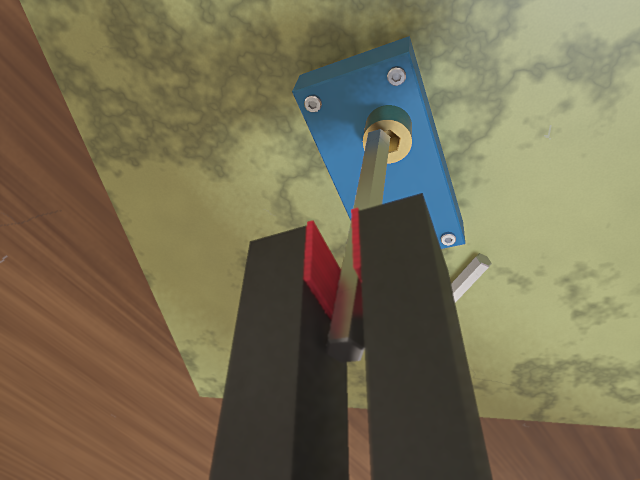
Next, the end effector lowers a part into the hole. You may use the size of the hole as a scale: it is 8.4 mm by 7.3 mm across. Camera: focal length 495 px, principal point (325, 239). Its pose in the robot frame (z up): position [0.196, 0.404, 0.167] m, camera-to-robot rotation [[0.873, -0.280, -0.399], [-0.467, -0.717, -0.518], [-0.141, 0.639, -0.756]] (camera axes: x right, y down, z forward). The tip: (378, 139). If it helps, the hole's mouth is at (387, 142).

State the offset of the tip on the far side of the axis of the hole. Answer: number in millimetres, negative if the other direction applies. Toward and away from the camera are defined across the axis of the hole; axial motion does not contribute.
-2.9
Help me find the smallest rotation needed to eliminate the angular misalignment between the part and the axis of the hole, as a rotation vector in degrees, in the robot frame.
[0, 1, 0]
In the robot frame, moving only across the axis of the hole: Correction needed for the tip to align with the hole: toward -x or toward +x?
+x
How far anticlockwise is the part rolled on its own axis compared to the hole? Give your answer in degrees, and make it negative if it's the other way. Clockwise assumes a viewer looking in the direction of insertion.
-1
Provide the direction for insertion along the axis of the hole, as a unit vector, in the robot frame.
[0.00, 0.00, -1.00]
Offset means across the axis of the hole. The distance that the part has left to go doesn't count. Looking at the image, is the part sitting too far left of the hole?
Yes
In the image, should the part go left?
No
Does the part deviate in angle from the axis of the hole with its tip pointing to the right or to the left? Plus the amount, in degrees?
right, 1°
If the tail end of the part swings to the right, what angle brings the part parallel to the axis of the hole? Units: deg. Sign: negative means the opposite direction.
+1
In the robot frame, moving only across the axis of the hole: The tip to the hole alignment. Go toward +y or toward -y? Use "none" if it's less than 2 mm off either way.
-y
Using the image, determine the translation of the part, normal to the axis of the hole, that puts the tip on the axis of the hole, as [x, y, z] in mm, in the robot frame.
[1.1, -4.0, 0.0]
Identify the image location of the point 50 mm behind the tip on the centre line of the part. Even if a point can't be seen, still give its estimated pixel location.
(361, 246)
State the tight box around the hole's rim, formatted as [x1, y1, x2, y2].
[374, 130, 399, 153]
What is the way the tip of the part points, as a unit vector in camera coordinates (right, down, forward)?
[0.16, -0.64, 0.75]
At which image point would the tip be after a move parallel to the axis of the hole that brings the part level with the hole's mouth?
(378, 133)
